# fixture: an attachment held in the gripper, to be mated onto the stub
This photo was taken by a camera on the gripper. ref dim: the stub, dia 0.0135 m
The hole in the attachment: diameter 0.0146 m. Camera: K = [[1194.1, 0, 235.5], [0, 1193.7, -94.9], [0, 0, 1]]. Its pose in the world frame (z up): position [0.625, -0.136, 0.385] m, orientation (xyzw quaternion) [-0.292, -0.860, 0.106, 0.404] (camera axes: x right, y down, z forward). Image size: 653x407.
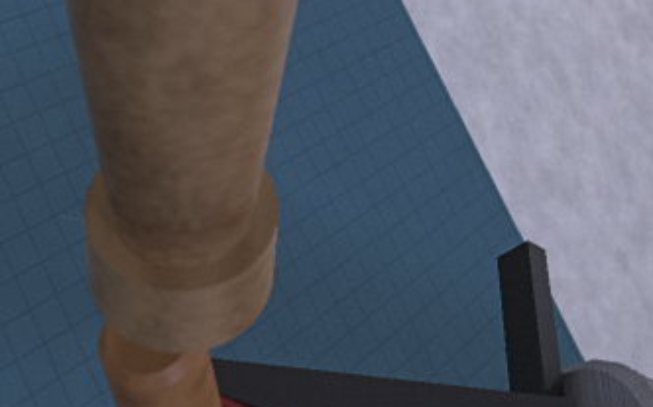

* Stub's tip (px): (148, 333)
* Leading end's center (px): (181, 270)
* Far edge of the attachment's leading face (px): (160, 197)
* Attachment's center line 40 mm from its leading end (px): (181, 26)
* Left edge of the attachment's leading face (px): (90, 290)
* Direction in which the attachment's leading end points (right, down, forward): [-0.03, 0.78, 0.62]
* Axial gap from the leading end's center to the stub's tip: 14.0 mm
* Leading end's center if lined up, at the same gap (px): (130, 272)
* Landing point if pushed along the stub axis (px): (196, 332)

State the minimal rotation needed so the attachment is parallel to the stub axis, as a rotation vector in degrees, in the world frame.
[5, 5, 3]

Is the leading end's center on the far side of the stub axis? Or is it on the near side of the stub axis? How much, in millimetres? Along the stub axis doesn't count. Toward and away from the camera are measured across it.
Near side, 1.8 mm

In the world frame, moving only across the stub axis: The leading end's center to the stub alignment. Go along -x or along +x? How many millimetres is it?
+x, 2.8 mm

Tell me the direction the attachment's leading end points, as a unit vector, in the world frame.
[-0.13, 0.65, -0.75]

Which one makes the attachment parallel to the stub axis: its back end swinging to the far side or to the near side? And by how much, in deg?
0 degrees

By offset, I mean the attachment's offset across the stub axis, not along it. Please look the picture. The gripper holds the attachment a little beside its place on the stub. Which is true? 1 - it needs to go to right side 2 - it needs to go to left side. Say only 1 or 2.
2

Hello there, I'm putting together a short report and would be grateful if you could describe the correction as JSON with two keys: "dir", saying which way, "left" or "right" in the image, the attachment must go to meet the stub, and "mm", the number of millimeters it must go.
{"dir": "left", "mm": 5.7}

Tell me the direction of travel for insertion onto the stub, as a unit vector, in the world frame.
[-0.23, 0.70, -0.67]

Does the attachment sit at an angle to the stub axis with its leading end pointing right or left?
Left
